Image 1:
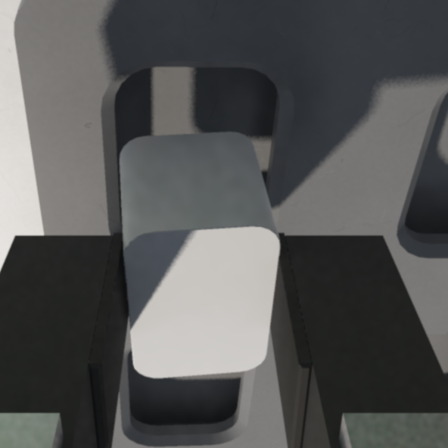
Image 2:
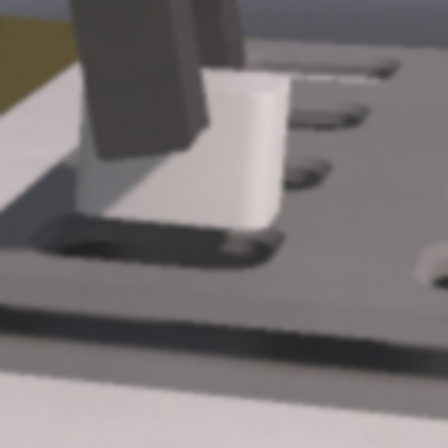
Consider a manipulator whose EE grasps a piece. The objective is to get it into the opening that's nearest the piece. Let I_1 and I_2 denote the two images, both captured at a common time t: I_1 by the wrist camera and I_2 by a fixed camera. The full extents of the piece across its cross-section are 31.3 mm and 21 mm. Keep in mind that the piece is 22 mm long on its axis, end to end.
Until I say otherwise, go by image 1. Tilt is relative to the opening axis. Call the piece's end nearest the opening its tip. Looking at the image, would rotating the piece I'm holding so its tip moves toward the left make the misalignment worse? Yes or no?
Yes

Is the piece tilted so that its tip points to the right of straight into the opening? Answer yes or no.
no

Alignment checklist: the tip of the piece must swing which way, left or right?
right

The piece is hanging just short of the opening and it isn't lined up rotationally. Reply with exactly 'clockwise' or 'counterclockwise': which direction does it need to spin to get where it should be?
clockwise

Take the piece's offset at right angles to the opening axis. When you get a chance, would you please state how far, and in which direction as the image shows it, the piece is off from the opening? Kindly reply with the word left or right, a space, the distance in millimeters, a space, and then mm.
left 2 mm

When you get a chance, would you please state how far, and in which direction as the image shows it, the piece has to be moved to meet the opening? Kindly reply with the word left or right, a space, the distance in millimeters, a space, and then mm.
right 2 mm

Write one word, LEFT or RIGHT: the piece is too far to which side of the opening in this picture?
LEFT

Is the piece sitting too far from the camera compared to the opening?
Yes
